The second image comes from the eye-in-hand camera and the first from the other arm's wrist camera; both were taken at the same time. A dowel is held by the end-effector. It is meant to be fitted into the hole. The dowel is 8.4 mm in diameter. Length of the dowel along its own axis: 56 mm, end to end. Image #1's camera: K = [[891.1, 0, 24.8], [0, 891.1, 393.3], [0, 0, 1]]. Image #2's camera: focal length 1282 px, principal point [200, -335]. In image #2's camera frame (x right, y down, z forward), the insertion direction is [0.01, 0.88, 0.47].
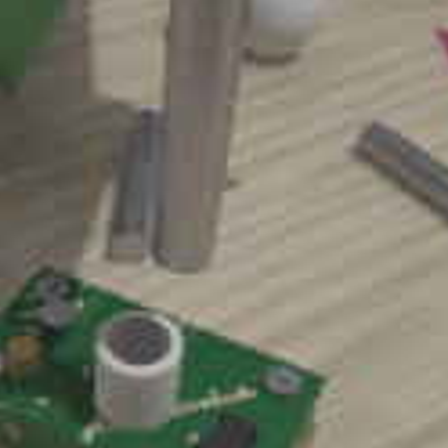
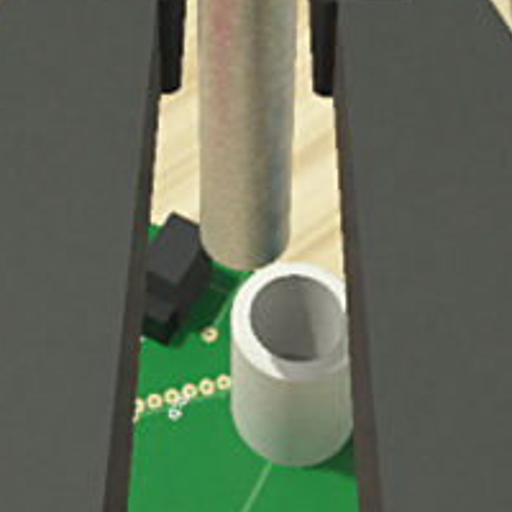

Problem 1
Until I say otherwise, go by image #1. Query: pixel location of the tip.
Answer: [182, 252]

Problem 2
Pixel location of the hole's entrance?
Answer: [139, 340]

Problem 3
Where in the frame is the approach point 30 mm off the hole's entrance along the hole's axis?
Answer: [149, 180]

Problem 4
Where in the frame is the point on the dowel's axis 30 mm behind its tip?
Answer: [204, 51]

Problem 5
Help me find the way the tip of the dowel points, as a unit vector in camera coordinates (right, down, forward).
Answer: [0.06, 0.60, 0.80]

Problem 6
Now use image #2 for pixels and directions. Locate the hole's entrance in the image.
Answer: [296, 316]

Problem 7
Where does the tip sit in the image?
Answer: [245, 231]

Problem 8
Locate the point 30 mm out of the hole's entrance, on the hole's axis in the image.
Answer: [305, 99]

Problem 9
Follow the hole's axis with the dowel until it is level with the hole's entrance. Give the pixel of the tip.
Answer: [244, 338]

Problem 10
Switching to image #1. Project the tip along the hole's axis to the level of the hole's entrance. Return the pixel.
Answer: [174, 328]

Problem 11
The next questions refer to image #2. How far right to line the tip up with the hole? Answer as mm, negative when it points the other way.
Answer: 5.1

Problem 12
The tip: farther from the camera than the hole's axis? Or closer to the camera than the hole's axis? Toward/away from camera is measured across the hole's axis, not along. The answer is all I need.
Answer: Closer

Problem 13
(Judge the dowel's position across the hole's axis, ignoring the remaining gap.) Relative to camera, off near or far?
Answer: Near

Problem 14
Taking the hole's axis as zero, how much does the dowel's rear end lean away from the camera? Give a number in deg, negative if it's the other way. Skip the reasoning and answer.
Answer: 0

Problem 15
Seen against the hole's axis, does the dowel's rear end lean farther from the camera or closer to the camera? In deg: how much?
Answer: 0 deg

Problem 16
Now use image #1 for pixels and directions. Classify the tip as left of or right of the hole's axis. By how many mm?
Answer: Right, 5.0 mm
